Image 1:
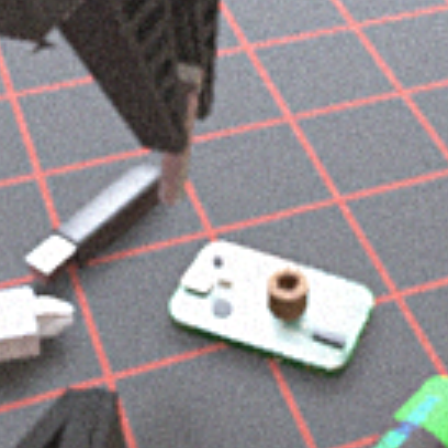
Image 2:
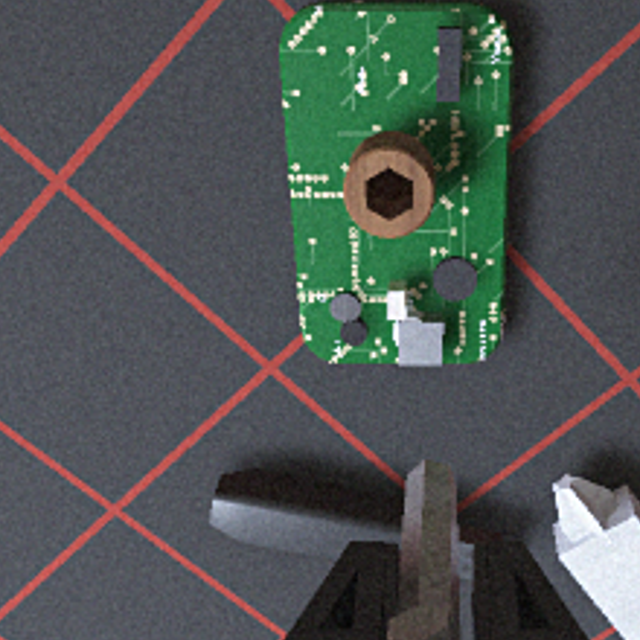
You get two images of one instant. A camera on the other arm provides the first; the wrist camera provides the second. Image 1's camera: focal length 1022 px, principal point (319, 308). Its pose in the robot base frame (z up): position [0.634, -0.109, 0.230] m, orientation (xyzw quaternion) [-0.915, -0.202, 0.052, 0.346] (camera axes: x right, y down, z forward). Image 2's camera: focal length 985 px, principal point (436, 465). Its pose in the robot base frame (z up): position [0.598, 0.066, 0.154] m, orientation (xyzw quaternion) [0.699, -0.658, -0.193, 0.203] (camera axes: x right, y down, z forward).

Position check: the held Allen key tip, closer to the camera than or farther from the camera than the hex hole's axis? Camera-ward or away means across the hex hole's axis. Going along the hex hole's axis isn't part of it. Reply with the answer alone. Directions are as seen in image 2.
farther
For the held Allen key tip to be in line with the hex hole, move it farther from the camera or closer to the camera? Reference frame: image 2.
closer
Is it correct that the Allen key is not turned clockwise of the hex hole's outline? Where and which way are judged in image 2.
Yes
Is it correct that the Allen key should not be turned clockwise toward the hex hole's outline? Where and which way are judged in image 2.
No
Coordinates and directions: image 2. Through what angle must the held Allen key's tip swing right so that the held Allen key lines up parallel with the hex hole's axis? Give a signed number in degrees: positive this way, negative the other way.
-1
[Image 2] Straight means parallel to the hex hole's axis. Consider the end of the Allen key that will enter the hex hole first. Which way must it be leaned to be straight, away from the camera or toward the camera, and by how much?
Toward the camera, 9°
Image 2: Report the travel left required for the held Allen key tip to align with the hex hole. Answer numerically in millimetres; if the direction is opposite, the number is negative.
8.3
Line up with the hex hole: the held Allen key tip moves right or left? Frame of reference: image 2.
left
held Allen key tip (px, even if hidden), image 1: (171, 198)
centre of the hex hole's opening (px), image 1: (287, 281)
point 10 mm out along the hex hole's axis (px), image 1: (288, 257)
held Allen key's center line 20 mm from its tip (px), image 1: (177, 143)
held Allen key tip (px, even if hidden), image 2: (431, 480)
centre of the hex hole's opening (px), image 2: (389, 194)
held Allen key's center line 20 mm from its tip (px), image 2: (429, 549)
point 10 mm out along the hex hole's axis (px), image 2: (385, 217)
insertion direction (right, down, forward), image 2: [0.00, -0.54, 0.84]
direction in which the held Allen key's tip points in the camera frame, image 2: [0.01, -0.40, 0.92]
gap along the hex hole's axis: 25.8 mm
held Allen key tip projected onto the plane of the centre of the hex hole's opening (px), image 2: (432, 391)
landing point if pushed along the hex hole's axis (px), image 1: (177, 264)
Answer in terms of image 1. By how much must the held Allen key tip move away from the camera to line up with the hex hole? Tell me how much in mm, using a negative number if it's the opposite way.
-7.8
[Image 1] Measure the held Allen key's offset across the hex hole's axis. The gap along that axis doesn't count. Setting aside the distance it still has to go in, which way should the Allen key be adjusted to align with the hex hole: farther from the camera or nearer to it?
Nearer
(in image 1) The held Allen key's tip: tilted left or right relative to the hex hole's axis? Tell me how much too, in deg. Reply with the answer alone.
8° left
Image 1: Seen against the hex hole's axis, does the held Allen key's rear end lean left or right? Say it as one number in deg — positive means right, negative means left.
8
